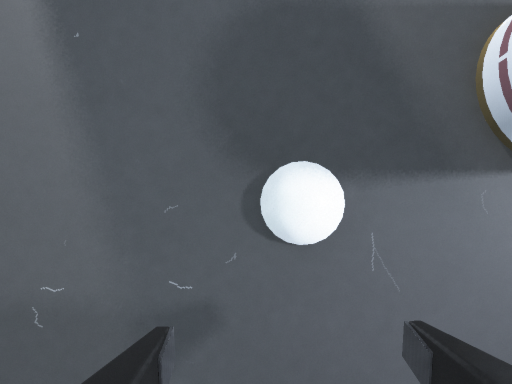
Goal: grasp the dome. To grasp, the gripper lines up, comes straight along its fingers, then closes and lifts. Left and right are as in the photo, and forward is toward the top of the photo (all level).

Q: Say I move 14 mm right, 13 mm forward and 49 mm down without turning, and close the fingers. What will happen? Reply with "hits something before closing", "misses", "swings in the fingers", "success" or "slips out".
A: misses
